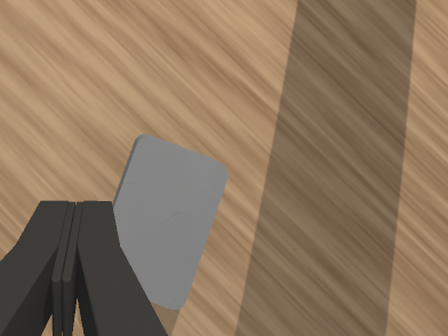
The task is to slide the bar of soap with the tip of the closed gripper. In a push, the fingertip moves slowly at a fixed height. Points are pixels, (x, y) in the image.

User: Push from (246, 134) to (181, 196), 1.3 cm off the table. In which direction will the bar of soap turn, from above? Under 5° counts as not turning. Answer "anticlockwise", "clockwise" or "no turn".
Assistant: no turn
